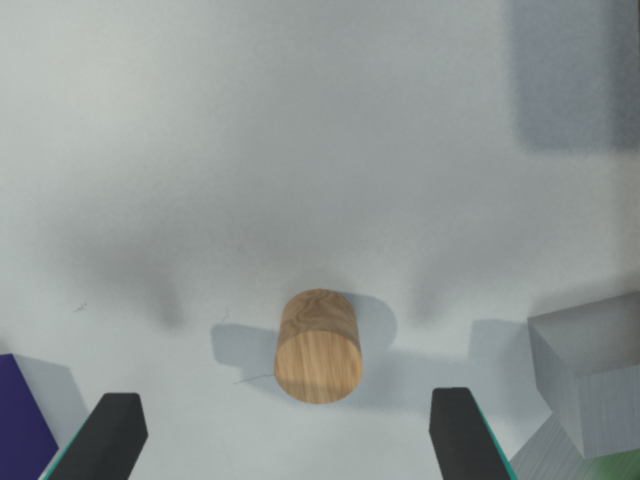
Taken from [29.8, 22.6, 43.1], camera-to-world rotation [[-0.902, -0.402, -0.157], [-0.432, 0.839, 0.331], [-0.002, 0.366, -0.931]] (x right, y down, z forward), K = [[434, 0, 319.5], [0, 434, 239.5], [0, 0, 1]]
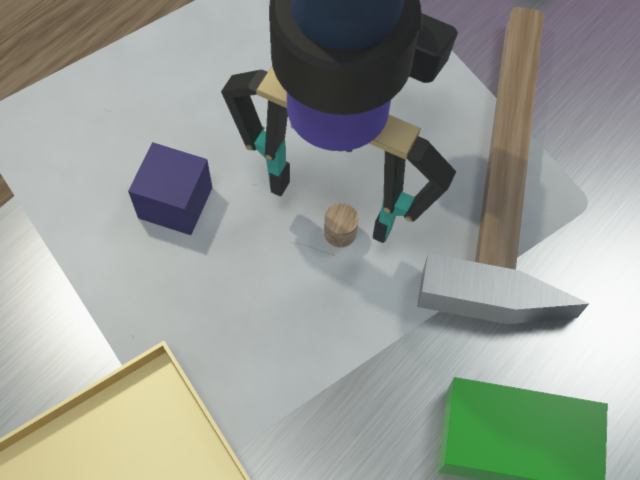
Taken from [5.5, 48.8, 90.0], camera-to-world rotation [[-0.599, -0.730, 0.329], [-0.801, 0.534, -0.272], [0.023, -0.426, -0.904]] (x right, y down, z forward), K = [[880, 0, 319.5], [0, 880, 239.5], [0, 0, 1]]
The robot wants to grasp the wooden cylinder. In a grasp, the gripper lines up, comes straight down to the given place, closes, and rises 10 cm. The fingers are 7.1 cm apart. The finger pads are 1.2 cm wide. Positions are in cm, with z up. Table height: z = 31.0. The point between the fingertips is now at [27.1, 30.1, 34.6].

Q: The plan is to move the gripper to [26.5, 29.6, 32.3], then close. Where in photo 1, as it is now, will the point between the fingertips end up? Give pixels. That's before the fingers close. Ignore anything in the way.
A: [321, 350]

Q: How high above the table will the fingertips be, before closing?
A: 1.3 cm

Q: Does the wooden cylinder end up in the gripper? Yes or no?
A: Yes

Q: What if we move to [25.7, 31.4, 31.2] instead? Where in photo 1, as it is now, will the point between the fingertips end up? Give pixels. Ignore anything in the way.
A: [317, 378]
